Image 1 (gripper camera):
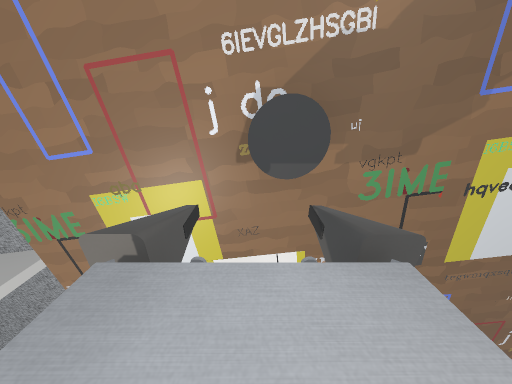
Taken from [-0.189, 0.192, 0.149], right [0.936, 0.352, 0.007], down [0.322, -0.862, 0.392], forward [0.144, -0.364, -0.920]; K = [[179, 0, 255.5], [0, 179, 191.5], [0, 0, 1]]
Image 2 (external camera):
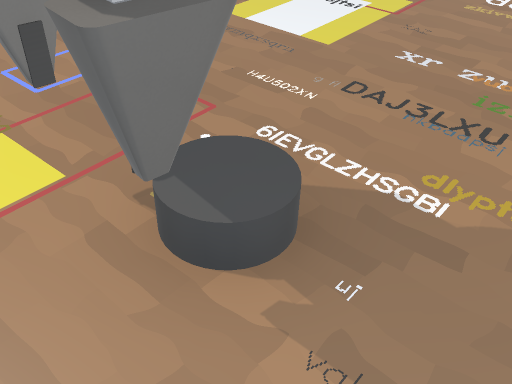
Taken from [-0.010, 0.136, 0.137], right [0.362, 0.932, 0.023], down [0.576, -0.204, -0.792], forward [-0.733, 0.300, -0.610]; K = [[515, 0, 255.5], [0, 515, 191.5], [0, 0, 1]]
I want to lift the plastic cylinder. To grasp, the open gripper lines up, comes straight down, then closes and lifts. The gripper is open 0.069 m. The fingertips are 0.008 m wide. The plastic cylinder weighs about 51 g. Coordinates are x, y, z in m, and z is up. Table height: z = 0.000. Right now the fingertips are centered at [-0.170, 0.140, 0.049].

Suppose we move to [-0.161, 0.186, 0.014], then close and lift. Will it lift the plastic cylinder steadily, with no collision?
Yes

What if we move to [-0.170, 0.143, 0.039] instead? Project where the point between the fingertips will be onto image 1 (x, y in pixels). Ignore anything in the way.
[255, 199]

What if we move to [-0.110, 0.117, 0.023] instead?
[309, 238]

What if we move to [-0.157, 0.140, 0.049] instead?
[272, 216]

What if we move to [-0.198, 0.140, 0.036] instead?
[214, 187]

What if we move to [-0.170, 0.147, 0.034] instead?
[257, 191]

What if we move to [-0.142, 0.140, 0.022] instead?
[286, 204]

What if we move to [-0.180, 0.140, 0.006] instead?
[243, 181]
